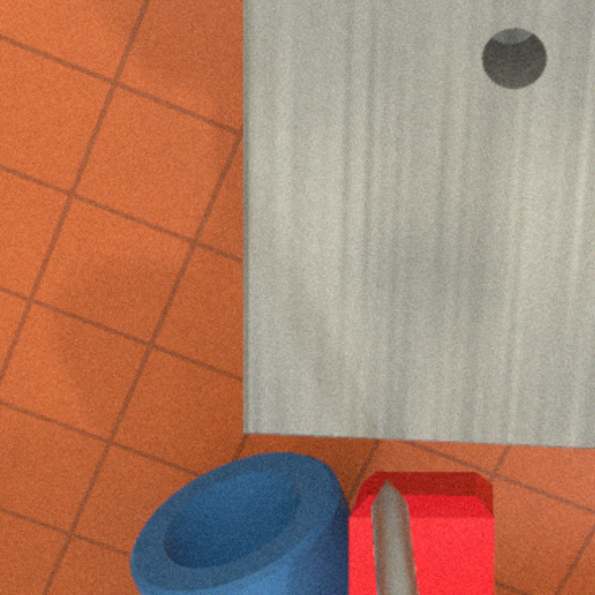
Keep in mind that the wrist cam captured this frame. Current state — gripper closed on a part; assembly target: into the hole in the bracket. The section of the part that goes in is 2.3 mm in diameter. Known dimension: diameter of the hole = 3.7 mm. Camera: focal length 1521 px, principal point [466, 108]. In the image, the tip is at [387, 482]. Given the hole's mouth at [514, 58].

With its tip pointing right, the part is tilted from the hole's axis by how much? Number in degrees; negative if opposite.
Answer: -5
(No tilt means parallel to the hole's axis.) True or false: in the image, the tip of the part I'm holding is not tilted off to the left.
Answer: False
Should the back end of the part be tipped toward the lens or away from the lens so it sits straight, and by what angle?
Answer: Away from the lens, 9°
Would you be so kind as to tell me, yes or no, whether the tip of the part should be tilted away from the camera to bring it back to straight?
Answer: No
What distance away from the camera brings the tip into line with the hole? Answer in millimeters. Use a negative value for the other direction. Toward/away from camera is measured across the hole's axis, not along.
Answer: -29
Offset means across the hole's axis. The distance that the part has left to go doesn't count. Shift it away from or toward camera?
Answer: Toward
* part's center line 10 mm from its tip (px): [394, 565]
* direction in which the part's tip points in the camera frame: [-0.10, -0.23, 0.97]
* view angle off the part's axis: 27°
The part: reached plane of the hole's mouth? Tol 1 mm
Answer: yes
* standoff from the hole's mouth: 0 mm
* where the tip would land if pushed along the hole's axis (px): [387, 481]
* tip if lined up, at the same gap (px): [514, 59]
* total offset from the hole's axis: 30 mm
